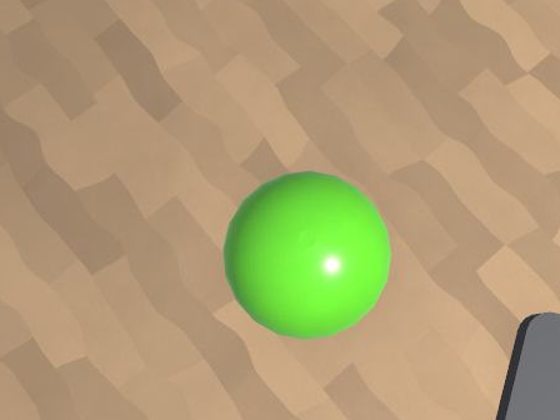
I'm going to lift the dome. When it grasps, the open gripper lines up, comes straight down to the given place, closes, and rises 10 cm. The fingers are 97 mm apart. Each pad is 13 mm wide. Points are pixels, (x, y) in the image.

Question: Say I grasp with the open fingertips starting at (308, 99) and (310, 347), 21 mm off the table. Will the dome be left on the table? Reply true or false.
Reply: true
